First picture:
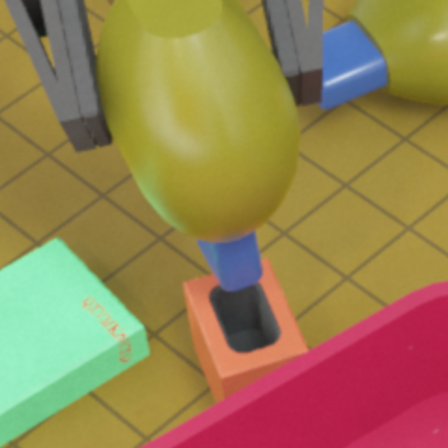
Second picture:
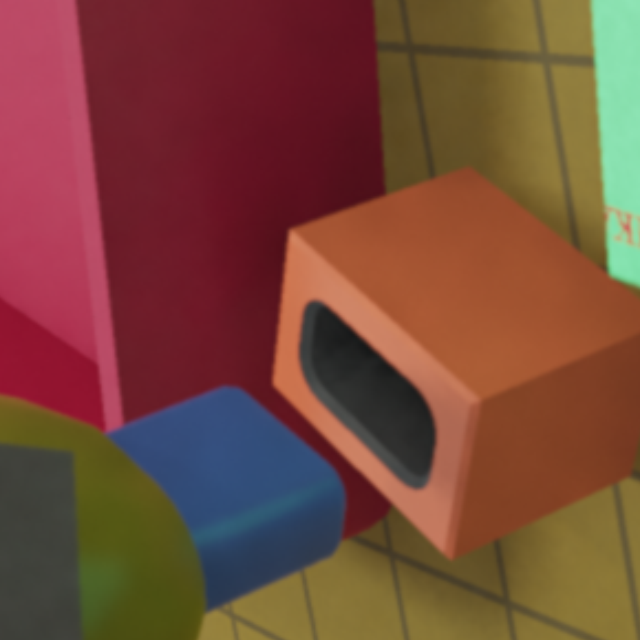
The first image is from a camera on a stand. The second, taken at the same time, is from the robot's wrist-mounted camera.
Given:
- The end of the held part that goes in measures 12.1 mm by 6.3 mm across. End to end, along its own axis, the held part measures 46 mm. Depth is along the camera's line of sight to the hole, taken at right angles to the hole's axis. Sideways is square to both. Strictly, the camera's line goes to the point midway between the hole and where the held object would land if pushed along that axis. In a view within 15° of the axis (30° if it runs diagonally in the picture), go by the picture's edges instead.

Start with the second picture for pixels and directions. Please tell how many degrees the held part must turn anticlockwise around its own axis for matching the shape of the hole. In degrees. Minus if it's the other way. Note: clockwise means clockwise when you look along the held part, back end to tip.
-4
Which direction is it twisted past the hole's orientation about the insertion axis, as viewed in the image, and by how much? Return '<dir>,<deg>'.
counterclockwise,4
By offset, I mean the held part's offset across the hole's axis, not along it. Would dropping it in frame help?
No
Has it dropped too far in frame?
Yes
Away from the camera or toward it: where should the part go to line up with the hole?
Away from it
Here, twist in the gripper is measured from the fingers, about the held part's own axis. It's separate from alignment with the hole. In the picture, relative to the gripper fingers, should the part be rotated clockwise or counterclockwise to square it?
It should be rotated clockwise.
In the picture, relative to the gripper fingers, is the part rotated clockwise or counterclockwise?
It's rotated counterclockwise.
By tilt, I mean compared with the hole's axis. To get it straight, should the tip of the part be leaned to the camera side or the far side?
Lean it 3° to the camera side.
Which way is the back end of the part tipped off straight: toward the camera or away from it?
The back end is tipped toward the camera.
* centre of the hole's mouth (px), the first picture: (244,314)
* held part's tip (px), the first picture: (231,259)
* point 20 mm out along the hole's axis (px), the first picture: (230,218)
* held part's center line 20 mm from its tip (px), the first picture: (208,156)
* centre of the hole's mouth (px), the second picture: (364,393)
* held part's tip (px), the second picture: (281,467)
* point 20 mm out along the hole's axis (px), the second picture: (92,504)
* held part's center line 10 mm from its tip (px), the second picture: (144,525)
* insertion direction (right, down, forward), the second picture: [0.85, -0.25, 0.46]
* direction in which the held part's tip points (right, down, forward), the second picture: [0.83, -0.24, 0.50]
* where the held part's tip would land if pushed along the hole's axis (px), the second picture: (395,419)
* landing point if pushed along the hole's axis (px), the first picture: (236,299)
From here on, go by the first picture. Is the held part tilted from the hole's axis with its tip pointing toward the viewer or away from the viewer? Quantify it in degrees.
2° toward
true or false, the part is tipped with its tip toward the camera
true
